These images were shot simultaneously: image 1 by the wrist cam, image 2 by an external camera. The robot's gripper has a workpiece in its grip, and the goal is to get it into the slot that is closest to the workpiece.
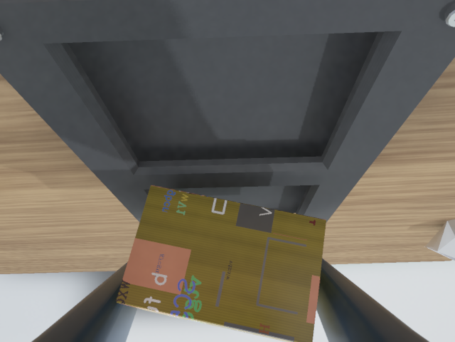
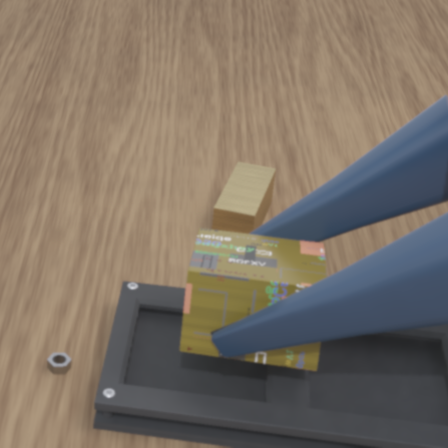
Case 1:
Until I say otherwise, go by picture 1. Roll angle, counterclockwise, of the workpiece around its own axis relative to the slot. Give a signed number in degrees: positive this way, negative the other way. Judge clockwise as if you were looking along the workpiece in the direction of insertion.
-2.1
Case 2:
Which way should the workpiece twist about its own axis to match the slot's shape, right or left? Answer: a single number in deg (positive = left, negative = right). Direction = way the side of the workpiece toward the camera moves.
2.1
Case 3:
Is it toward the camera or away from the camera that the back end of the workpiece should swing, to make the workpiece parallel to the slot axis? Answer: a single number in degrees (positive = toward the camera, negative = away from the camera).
-0.3
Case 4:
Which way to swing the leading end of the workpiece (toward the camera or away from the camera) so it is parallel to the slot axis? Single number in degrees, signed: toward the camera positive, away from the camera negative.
0.3
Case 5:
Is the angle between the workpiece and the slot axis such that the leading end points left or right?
right
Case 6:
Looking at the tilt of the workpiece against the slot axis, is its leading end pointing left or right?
right
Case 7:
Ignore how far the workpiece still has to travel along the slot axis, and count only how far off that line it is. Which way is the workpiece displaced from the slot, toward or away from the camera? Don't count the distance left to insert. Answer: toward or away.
toward
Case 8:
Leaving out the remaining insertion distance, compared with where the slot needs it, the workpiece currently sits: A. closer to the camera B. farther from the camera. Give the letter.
A
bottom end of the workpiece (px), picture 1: (235, 224)
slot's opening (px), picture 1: (233, 212)
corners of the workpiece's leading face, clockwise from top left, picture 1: (150, 184), (326, 219), (296, 253), (173, 228)
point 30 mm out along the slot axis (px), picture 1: (234, 281)
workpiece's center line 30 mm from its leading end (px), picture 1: (218, 305)
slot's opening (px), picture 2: (199, 346)
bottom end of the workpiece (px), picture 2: (249, 333)
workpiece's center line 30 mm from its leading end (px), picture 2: (257, 270)
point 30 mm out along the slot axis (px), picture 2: (204, 291)
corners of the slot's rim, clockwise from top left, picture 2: (139, 300), (268, 315), (266, 399), (123, 381)
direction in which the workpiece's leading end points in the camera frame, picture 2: [-0.06, 0.96, 0.28]
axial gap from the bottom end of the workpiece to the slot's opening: 11.3 mm
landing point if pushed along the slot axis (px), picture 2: (247, 354)
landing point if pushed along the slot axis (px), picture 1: (234, 196)
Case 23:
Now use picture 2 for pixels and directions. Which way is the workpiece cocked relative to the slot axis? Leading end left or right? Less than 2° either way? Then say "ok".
ok
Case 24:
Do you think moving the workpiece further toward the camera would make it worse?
Yes
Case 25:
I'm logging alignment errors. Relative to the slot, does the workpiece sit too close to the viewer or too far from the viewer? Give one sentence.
It sits too close to the viewer.
